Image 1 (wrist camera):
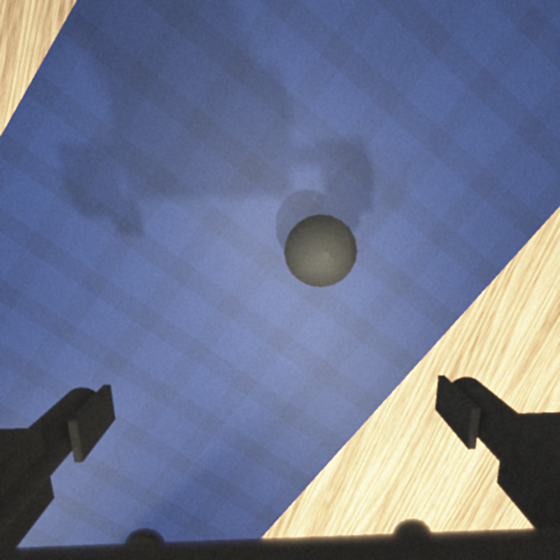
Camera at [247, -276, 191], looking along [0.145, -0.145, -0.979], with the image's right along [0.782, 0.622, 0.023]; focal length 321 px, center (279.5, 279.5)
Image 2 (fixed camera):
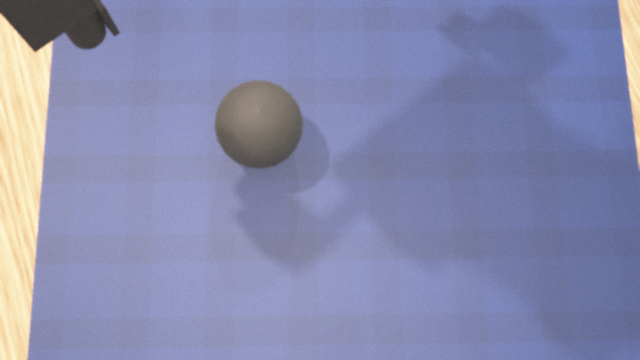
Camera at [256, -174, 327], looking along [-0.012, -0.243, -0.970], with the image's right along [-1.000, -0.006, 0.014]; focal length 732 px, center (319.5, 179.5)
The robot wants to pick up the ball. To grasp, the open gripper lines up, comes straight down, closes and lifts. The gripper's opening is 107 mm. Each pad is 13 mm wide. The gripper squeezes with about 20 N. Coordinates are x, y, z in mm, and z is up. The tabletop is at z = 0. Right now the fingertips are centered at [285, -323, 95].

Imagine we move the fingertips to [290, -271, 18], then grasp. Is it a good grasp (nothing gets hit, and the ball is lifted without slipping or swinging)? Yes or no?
Yes

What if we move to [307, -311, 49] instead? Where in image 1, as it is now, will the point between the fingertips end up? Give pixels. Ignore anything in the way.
[326, 350]

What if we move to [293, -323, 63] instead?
[290, 366]
